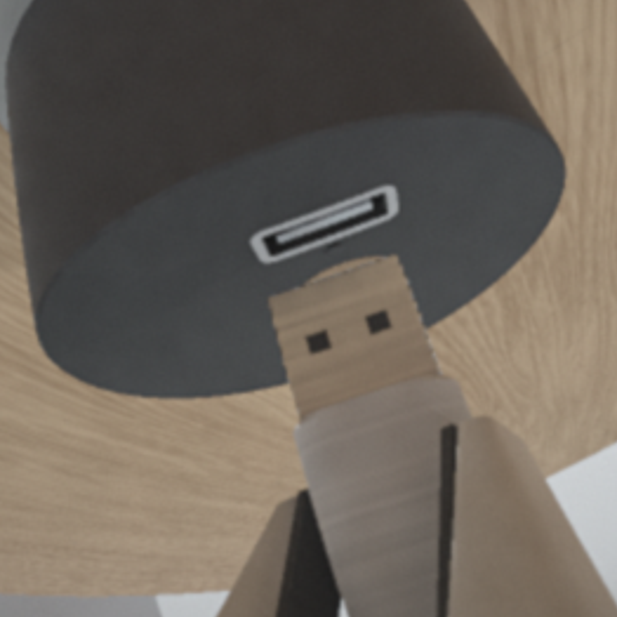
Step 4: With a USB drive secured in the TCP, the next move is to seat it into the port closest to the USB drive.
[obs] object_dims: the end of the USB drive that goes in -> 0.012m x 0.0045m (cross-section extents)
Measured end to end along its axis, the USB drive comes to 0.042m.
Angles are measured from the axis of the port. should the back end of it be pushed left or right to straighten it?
right

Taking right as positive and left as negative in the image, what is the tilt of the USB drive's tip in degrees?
4°

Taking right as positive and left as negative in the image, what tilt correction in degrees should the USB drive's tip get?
-4°

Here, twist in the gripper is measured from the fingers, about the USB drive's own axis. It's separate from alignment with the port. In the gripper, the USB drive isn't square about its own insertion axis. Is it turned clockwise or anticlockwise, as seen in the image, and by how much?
clockwise, 28°

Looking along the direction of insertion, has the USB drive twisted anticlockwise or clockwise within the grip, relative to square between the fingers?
clockwise

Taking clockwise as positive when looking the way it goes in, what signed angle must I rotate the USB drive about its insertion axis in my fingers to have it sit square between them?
-28°

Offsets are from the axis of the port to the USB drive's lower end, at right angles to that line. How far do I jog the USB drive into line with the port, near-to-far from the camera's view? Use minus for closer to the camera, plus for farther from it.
+1.6 mm

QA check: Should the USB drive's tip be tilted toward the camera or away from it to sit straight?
The tip should be tilted 2° toward the camera.

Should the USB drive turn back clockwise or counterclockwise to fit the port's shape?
clockwise

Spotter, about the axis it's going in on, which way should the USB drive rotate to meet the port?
Clockwise

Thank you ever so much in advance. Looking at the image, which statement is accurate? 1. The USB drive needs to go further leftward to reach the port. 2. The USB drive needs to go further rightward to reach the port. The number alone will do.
2

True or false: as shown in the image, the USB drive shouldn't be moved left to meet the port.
True

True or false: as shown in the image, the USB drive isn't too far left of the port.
False
